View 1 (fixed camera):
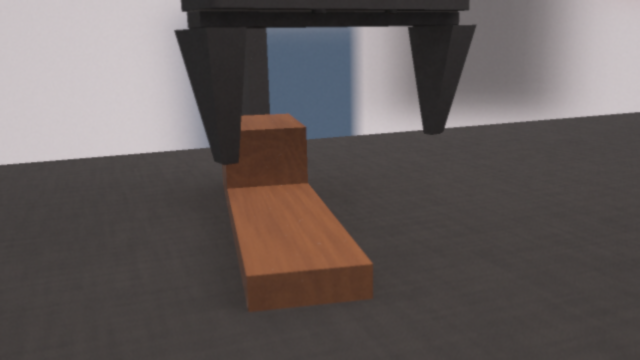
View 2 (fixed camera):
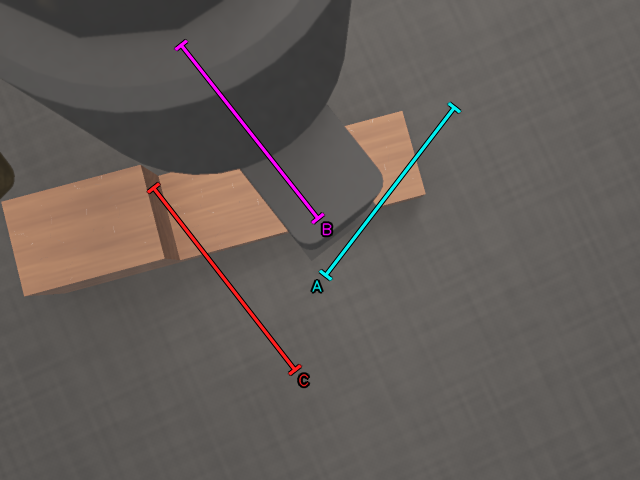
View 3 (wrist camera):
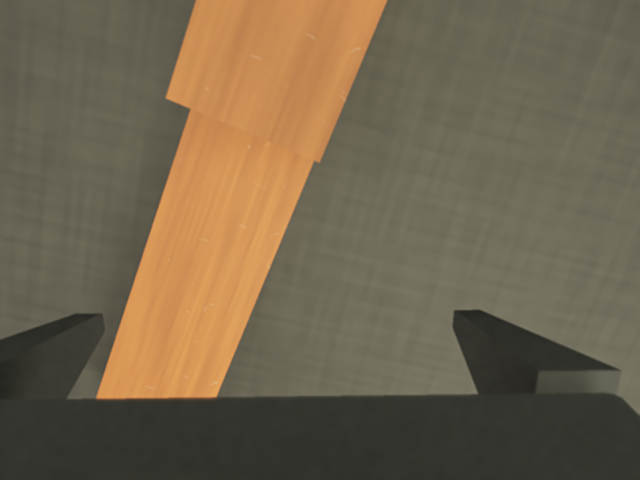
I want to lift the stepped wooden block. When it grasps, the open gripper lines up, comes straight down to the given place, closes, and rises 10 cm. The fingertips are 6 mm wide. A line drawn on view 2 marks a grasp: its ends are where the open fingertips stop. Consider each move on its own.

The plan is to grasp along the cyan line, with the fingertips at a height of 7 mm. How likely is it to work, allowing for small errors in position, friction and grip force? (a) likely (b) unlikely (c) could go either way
b

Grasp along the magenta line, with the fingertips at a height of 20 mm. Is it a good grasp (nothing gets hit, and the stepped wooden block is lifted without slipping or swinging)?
No
